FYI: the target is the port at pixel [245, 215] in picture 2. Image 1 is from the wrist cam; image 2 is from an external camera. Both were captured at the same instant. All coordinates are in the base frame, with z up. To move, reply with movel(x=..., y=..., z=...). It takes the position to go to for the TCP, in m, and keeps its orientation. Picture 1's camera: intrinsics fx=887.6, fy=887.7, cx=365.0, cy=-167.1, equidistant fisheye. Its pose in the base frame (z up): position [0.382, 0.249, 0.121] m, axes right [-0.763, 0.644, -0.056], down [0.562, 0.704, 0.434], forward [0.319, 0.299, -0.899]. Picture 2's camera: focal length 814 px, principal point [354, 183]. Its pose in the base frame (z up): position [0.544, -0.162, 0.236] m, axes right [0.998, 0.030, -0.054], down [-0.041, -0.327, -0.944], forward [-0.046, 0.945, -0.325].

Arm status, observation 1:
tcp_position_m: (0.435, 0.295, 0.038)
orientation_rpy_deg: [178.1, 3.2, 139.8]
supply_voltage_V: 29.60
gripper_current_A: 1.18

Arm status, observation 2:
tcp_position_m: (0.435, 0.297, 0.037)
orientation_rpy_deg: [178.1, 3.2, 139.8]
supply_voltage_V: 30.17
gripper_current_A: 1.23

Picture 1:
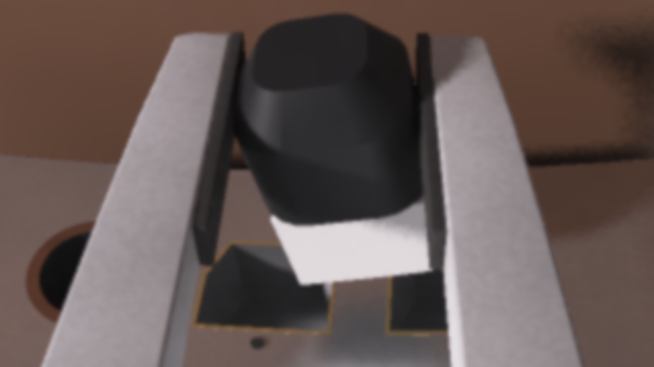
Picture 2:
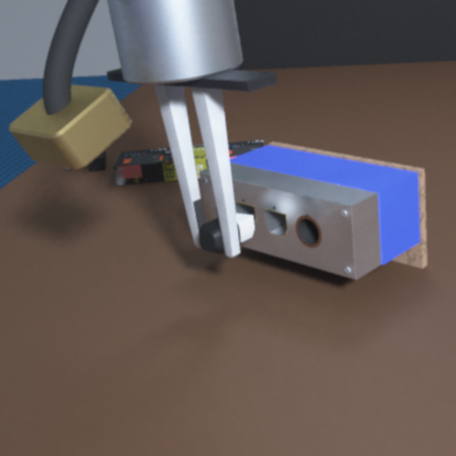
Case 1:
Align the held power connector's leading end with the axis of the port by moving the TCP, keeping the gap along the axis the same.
movel(x=0.425, y=0.304, z=0.037)
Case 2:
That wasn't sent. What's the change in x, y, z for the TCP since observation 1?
(0.000, 0.002, -0.001)
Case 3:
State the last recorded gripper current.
1.23 A
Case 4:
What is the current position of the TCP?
(0.435, 0.297, 0.037)
